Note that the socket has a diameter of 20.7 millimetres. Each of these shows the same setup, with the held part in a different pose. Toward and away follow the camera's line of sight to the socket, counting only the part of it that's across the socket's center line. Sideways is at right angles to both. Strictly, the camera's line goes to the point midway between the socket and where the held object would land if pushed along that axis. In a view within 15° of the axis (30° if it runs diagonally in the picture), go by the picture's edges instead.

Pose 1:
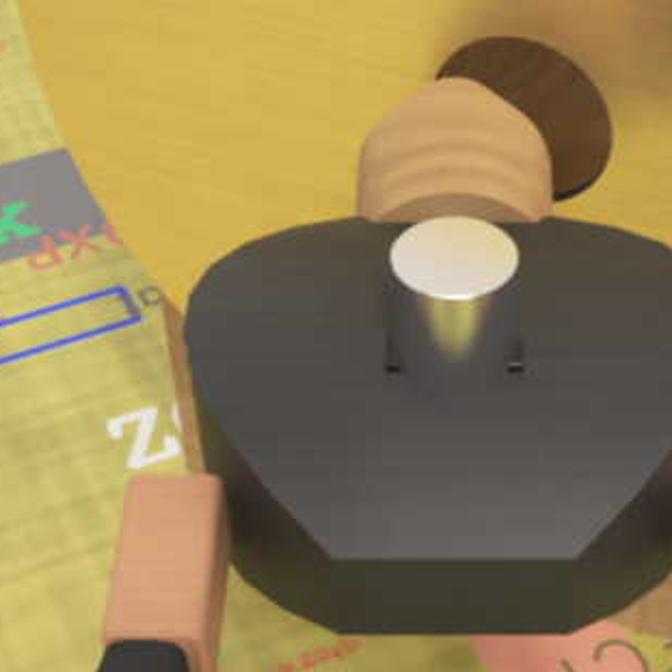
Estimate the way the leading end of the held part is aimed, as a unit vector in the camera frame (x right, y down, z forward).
[0.00, -0.74, 0.67]

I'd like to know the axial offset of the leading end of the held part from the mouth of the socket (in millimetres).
1.9 mm

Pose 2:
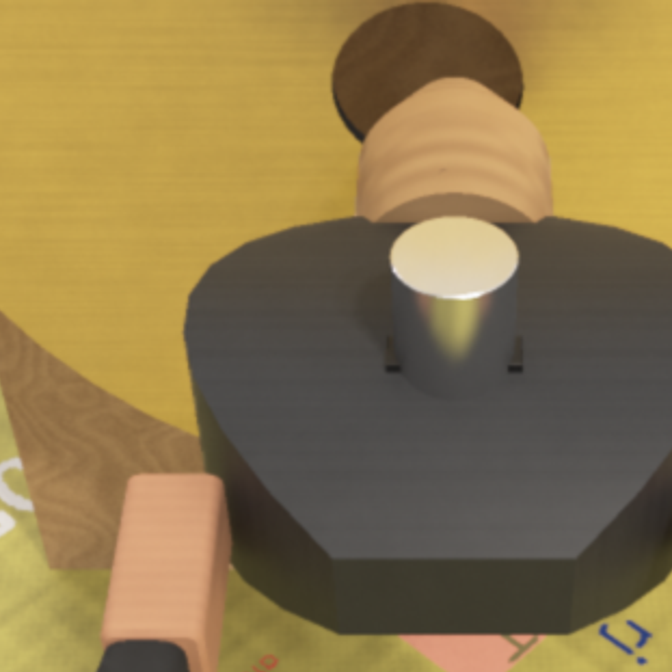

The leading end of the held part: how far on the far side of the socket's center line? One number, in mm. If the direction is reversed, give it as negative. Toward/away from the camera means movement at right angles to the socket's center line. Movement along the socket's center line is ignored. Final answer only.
+2.2

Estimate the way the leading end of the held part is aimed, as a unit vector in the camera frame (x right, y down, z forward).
[0.00, -0.74, 0.67]

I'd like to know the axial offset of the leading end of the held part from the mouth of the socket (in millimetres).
2.3 mm

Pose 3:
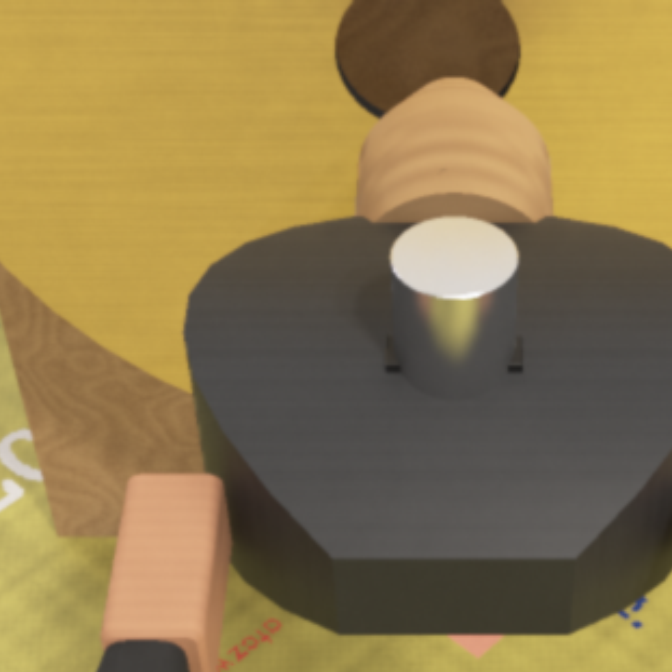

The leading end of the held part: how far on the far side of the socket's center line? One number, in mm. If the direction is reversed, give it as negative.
+1.5

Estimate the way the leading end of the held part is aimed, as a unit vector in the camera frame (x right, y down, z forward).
[0.00, -0.74, 0.67]

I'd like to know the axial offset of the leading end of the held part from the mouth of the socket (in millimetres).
10.1 mm
